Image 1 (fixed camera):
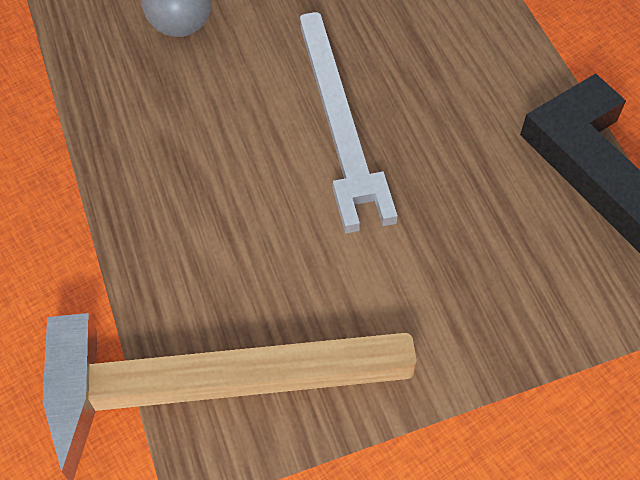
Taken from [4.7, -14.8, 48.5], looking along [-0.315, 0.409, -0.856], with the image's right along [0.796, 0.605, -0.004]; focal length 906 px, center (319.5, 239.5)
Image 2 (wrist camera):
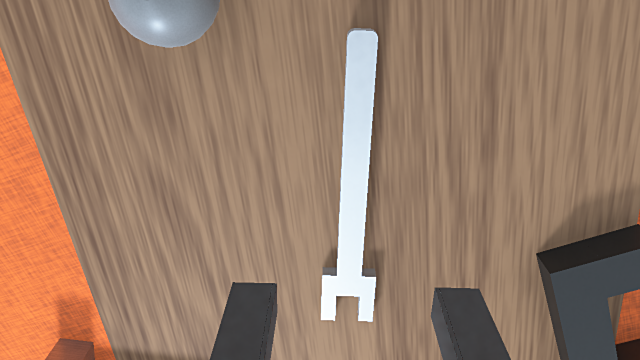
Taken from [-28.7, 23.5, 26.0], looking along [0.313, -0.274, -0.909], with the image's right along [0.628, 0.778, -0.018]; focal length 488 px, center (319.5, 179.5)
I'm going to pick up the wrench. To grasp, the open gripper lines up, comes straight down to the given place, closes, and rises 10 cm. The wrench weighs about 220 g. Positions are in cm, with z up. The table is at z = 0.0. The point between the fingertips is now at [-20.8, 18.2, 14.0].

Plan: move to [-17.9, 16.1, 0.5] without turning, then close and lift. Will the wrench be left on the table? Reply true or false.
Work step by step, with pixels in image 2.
Open fingertips: [305, 200] and [385, 202]
Their height above the table: 0.5 cm
Way in: clear.
The fingers overlap it by 0.4 cm from their tips.
Width at the pads: 1.5 cm
Once gripped, the pads press on it head-on.
Weight: about 220 g
Center of mass: [352, 204], 0.3 cm horizontally from the middle of where it's gripped
The pads can hold that.
Answer: false
